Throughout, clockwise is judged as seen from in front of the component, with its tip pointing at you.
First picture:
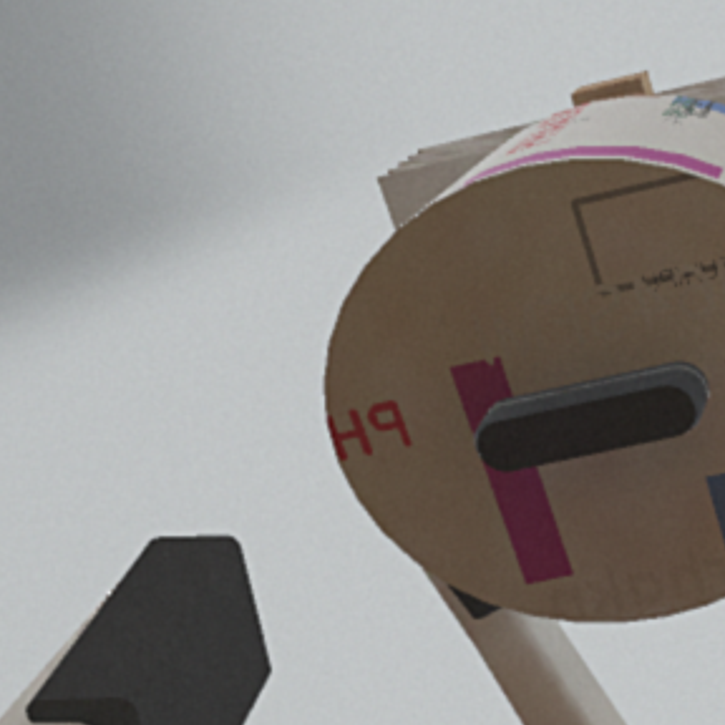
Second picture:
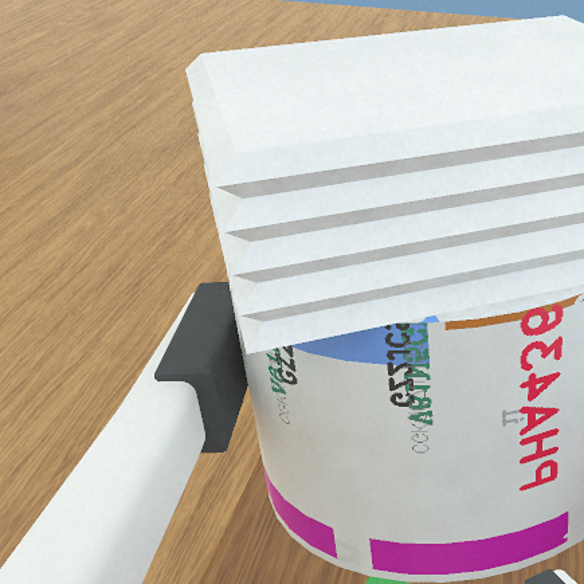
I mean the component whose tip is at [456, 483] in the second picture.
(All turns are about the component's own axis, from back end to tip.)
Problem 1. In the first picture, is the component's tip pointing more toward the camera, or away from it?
toward
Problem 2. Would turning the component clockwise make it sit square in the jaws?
no
